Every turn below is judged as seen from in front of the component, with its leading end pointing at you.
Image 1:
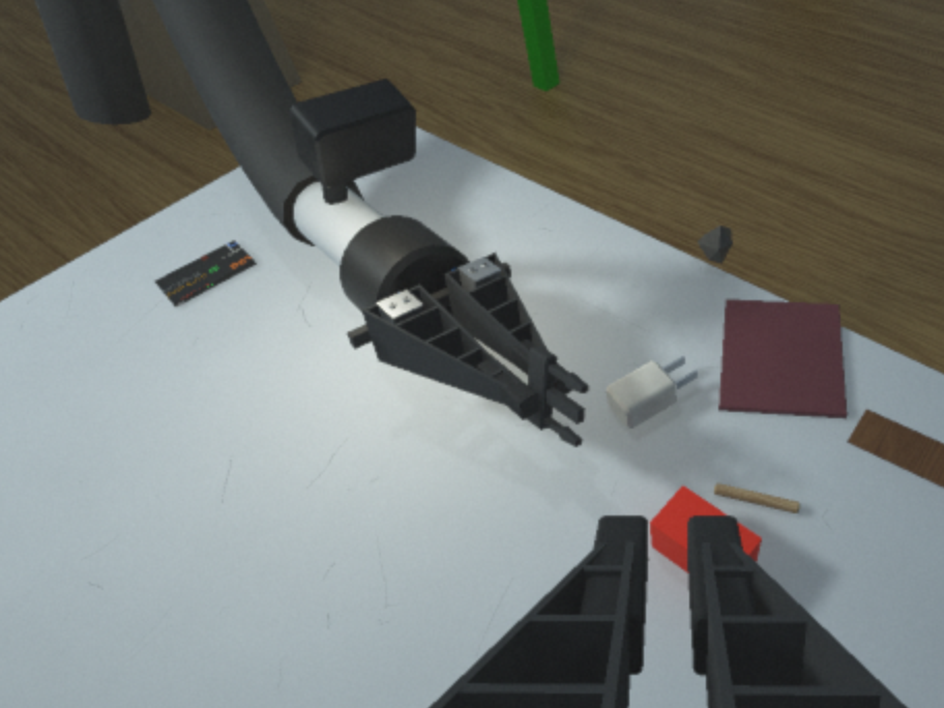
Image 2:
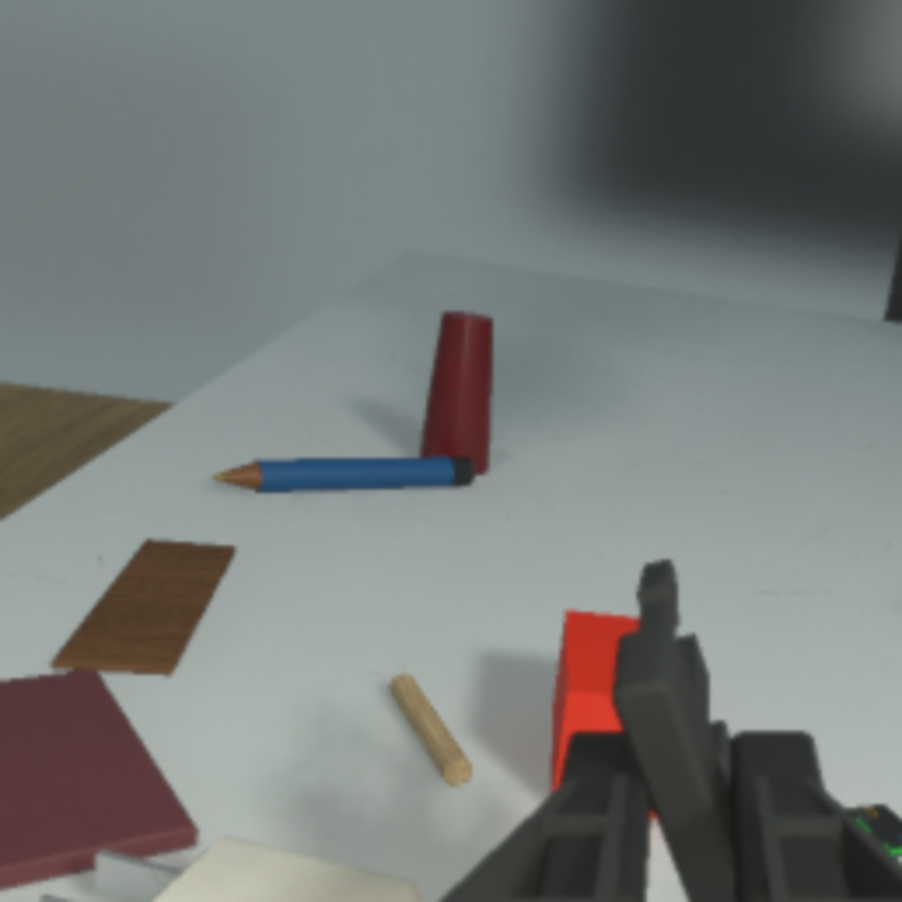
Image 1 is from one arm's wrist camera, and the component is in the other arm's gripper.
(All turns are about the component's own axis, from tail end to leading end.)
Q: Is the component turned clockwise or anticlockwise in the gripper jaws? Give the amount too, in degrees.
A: Clockwise, 16°
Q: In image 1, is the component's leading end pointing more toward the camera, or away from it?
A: Toward
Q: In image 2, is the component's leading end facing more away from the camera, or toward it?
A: Away
